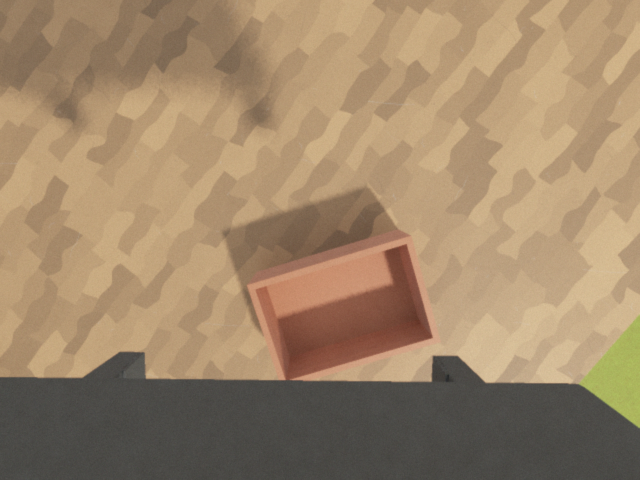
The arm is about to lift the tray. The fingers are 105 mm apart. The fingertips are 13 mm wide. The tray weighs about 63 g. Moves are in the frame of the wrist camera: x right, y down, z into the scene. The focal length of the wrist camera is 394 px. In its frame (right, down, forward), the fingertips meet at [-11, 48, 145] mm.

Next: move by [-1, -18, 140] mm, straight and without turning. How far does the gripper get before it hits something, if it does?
About 123 mm
